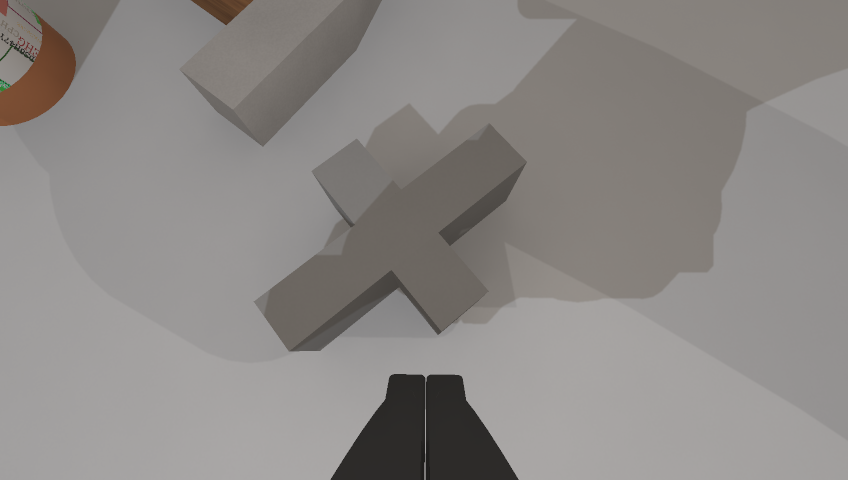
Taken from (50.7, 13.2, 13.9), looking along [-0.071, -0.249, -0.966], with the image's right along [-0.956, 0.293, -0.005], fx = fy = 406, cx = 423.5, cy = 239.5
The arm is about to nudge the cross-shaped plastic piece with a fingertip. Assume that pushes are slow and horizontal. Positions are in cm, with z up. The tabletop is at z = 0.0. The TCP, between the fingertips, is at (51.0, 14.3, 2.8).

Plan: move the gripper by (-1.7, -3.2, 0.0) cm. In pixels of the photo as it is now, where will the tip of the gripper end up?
(448, 258)

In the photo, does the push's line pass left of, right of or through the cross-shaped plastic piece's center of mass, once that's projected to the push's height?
Right of it

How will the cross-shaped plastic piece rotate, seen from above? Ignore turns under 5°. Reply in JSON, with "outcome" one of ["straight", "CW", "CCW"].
{"outcome": "CCW"}

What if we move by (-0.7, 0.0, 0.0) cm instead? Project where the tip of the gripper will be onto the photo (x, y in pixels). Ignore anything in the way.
(451, 384)

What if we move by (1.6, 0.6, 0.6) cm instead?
(368, 442)

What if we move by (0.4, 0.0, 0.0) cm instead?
(410, 398)

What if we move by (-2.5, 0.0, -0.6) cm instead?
(513, 362)

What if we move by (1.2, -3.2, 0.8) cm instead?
(345, 284)

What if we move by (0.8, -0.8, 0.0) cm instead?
(389, 371)
